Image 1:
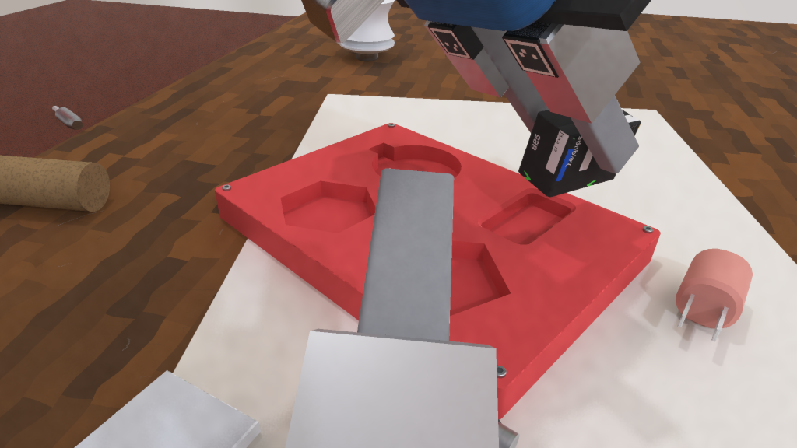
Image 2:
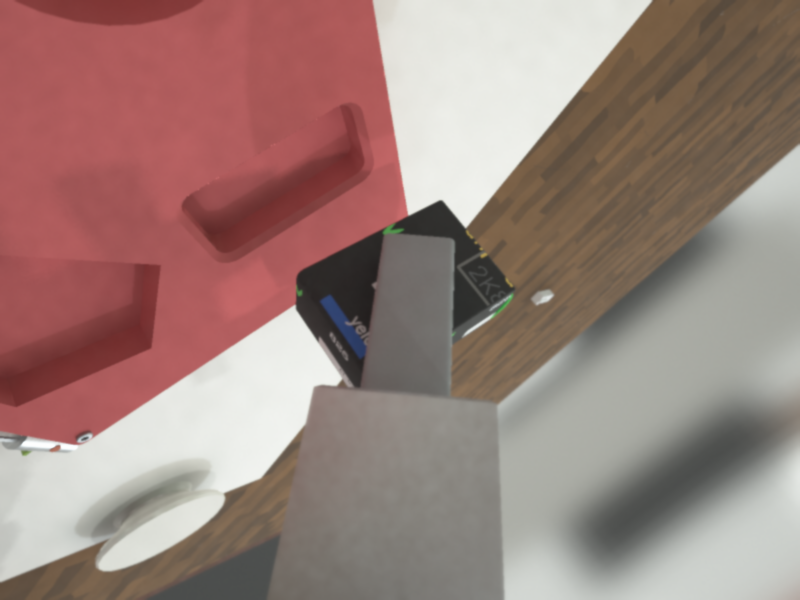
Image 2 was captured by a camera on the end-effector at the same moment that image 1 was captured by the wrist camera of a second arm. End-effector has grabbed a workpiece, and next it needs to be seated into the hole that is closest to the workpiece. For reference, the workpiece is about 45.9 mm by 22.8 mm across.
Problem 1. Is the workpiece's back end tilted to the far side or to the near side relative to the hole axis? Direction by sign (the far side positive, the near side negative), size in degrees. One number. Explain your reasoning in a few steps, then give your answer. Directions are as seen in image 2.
If it were straight, the workpiece would be seen about 61° from end-on
It's seen about 70° from end-on
Its back end leans 70 - 61 = 9° to the far side, so its leading end points to the near side
=> 9
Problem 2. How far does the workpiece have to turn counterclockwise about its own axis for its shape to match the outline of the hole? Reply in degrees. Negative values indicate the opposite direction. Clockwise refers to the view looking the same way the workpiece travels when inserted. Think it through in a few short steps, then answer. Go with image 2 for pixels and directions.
Across its leading end, its midline runs from [295, 293] to [433, 220]
Matched to the hole, that would run from [297, 302] to [437, 209]
So it's rolled about 15° clockwise
=> 15
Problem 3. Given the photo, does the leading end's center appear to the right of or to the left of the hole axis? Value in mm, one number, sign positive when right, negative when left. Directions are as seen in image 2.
6.8
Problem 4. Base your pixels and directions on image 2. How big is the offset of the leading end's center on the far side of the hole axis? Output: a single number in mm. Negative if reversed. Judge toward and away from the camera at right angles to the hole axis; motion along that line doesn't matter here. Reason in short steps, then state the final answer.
Image 2: leading end at [369, 254], hole at [285, 188]
Image 1: leading end at [566, 175], hole at [528, 214]
Let g be the gap along the axis, d the offset away from image 2's camera, and s the offset to the right in image 2
s ≈ 6.8 mm
In image 2 it looks 26.5 mm out along the axis: 0.76 g + 0.65 d - 0.02 s = 26.5
In image 1 it looks 14.5 mm across the axis (right is positive): 0.95 d + 0.32 s = 14.5
Solving: g = 24.0 mm, d = 13.0 mm
=> 13.0
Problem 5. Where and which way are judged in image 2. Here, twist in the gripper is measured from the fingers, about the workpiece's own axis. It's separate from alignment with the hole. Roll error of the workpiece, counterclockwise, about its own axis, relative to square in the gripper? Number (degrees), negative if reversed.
0
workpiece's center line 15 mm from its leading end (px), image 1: [577, 148]
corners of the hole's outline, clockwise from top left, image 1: [478, 222], [531, 188], [574, 206], [523, 244]
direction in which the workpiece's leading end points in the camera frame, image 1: [-0.14, 0.76, 0.63]
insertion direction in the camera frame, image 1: [-0.02, 0.83, 0.55]
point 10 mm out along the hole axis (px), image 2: [304, 212]
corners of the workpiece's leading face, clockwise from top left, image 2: [295, 272], [444, 196], [424, 241], [294, 311]
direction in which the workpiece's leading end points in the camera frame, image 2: [-0.58, -0.78, 0.24]
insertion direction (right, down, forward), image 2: [-0.57, -0.72, 0.39]
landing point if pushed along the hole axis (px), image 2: [324, 197]
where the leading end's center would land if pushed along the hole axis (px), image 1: [557, 216]
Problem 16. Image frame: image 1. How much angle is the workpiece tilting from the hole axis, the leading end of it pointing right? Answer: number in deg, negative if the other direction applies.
-8
